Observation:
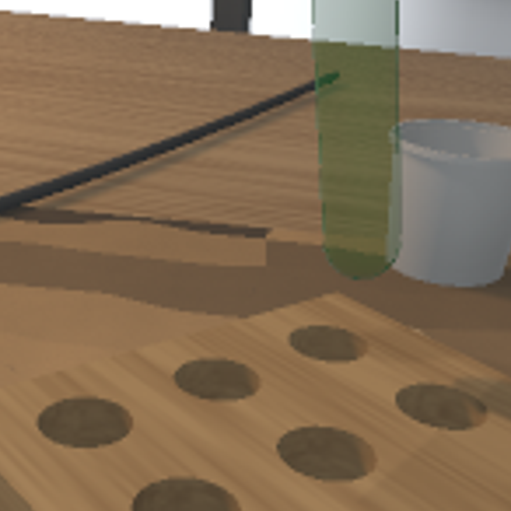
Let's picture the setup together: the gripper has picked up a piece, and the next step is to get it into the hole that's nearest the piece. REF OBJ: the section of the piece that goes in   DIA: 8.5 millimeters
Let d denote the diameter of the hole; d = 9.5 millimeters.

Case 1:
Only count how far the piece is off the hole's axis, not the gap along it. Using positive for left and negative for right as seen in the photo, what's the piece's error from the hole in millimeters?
-2.7 mm
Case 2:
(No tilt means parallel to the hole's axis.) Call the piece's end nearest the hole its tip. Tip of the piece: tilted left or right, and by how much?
Right by 10°
